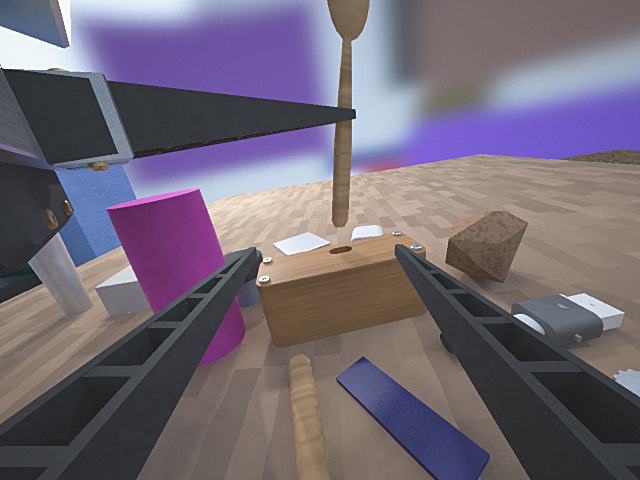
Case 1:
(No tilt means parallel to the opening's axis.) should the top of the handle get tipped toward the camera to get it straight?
yes

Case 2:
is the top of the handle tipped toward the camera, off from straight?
no

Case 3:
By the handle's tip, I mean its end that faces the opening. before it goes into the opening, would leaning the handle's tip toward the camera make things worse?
yes

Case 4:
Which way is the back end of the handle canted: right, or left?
It's canted right.

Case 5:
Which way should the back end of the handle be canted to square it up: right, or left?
It should be canted left.

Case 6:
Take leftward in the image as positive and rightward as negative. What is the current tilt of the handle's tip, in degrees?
10°

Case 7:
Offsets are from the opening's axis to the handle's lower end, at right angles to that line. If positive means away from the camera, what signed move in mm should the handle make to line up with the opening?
-3.5 mm

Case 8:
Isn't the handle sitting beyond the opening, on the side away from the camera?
Yes

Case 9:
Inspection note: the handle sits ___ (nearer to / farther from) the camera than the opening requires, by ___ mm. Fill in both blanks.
Farther from, 3.5 mm

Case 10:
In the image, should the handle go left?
Yes

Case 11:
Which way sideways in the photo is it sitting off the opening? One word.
right
